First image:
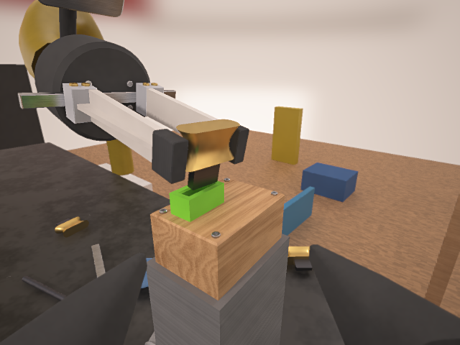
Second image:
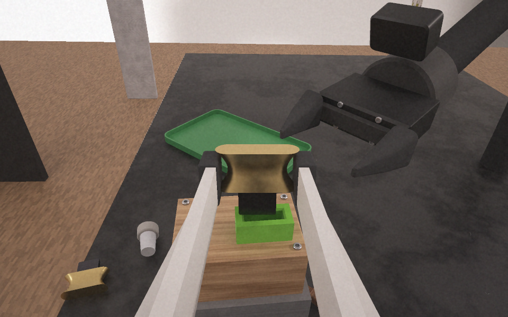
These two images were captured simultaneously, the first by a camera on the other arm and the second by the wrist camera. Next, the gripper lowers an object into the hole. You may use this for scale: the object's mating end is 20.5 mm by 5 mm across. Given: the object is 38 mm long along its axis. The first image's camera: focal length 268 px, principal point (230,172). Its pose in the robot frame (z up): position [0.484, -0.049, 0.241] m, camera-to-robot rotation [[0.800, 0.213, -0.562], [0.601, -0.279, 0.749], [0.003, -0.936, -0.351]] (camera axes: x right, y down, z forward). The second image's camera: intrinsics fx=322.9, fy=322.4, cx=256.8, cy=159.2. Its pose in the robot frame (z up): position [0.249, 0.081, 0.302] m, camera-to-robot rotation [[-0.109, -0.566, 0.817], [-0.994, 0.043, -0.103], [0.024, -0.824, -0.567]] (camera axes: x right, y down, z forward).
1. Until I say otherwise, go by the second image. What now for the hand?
Swing the object's top 11 degrees nearer to the camera, pivoting on its tip. Roll it 6 degrees anticlockwise, as seen from its top. Shift the object 4 mm to the right. Then push it straight in.

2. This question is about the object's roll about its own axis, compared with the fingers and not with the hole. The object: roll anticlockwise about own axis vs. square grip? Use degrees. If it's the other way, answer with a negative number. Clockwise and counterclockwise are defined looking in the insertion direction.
0
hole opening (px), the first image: (197,187)
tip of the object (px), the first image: (202,184)
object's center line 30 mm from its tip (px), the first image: (208,139)
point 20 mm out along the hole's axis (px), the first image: (196,156)
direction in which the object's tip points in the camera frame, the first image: [-0.16, 0.88, 0.45]
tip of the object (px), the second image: (257,212)
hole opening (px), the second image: (263,214)
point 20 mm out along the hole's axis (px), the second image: (265,186)
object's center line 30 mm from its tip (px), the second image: (257,163)
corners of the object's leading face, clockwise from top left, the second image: (240,210), (274,210), (274,214), (239,214)
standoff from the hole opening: 1 mm
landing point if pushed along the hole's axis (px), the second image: (257,213)
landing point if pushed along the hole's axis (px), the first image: (202,186)
